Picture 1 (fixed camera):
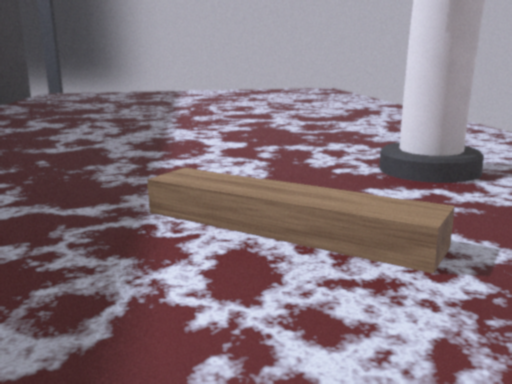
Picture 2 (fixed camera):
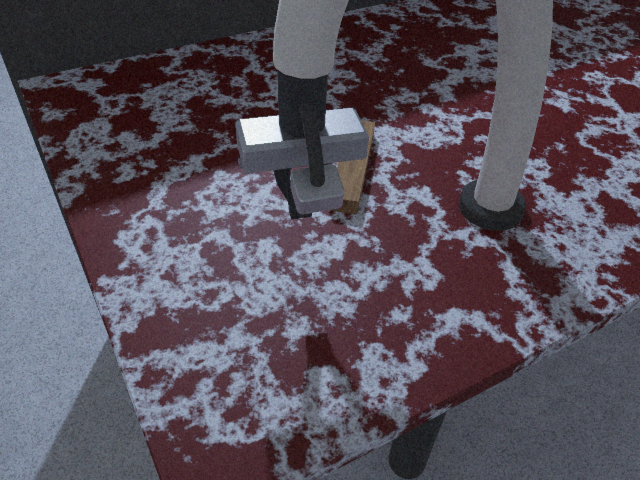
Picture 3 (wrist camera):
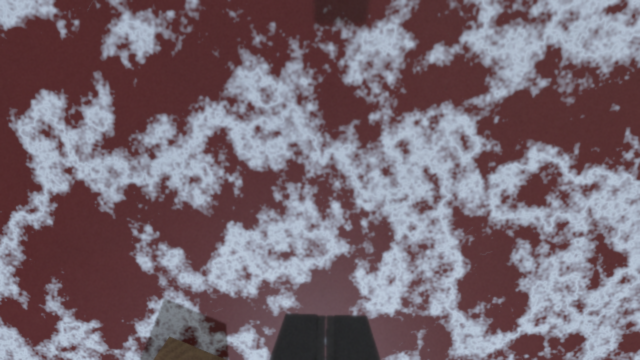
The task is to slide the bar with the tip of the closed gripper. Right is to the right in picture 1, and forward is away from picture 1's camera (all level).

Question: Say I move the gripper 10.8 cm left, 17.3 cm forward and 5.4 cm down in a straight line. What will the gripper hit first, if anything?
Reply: Nothing
